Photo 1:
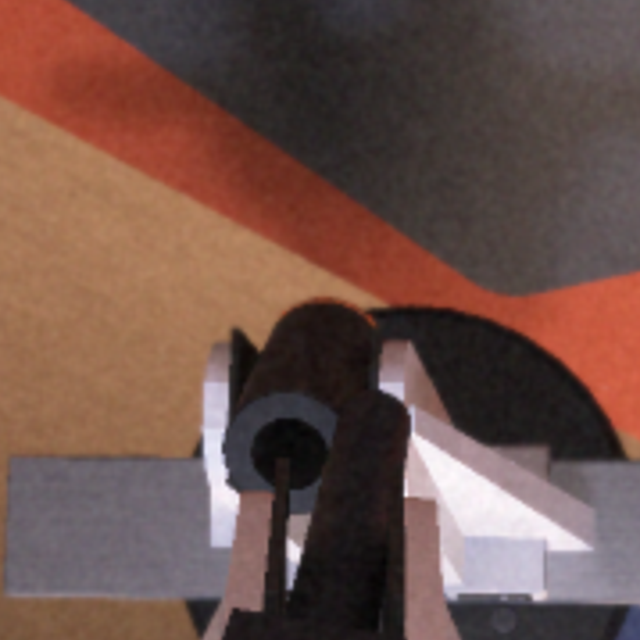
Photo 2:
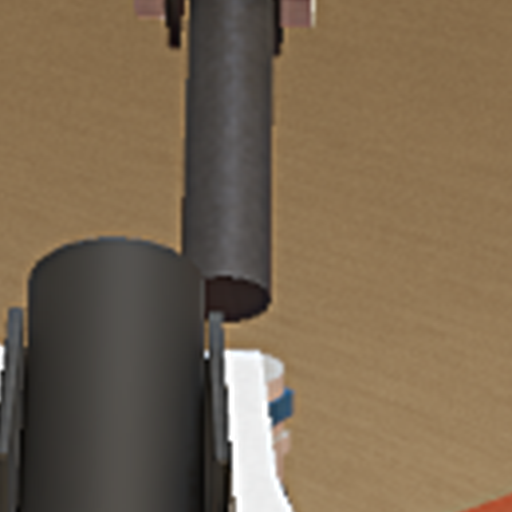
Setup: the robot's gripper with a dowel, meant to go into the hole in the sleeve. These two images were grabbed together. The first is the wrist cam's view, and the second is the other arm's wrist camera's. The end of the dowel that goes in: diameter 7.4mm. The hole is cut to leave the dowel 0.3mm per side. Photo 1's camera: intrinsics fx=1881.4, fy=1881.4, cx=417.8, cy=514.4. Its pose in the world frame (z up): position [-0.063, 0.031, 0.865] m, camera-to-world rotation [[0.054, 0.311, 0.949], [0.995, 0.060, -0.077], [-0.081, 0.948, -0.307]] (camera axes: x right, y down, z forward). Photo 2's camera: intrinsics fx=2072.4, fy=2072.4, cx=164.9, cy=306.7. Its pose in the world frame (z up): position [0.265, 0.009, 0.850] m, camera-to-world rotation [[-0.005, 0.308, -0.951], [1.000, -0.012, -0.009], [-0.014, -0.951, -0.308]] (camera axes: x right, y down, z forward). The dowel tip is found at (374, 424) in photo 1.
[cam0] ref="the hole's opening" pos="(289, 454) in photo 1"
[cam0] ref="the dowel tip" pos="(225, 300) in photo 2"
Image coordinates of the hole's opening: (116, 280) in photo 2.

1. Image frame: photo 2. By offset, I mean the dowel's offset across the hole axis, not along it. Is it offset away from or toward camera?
Away
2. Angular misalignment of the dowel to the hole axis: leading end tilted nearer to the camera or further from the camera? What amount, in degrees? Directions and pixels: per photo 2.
0.3 degrees nearer
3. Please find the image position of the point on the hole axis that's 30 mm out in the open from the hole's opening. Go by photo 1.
(240, 587)
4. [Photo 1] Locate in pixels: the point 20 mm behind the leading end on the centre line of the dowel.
(356, 506)
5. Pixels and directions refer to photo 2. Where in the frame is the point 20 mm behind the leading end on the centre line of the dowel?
(229, 95)
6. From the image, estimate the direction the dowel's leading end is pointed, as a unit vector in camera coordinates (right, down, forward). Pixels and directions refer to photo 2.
[-0.03, 0.86, -0.50]
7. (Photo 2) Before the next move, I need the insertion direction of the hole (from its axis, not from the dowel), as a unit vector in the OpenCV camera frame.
[-0.01, 0.87, -0.50]
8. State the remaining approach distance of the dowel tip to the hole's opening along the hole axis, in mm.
0.5 mm
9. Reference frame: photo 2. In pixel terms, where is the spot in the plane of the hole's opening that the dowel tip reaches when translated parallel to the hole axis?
(225, 305)
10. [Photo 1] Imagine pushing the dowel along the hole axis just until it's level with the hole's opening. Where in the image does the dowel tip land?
(375, 423)
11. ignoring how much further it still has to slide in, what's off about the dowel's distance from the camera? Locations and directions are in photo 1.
it's too close
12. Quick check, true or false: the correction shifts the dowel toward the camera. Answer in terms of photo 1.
False
